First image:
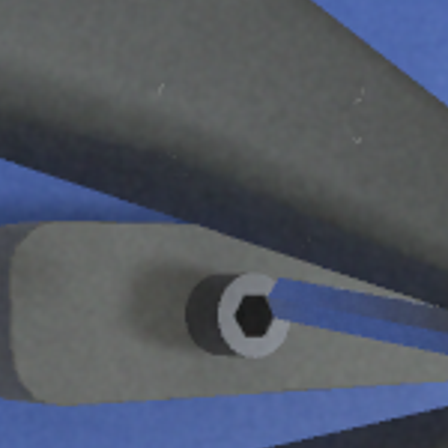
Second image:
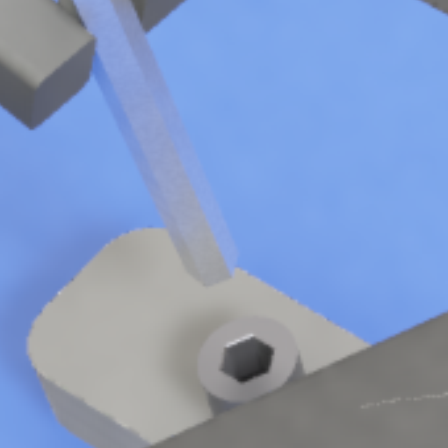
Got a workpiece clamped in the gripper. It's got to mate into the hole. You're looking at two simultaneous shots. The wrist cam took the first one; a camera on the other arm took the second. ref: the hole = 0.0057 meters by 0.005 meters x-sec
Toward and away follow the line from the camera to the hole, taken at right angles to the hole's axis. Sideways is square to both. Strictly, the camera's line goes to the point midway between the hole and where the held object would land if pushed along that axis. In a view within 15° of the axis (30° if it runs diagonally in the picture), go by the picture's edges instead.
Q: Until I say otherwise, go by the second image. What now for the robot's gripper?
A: Tilt the workpiece's rear end 3° to the right and 9° away from the viewer, pivoting on its tip. Roll it 4° anticlockwise, as seen from its rear end. Shift the workpiece 4 mm toward the viewer. Then guide it straight in.
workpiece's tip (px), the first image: x=283, y=298
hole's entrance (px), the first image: x=255, y=315
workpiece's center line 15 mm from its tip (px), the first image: x=373, y=315
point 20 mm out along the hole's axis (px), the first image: x=352, y=317
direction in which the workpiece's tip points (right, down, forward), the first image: [-0.77, -0.16, 0.61]
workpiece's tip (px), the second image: x=213, y=264
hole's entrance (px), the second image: x=247, y=358
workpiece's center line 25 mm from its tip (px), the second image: x=164, y=155
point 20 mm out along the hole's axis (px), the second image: x=212, y=251
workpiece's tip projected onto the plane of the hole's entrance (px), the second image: x=234, y=326
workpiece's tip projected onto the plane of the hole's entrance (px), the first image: x=228, y=297
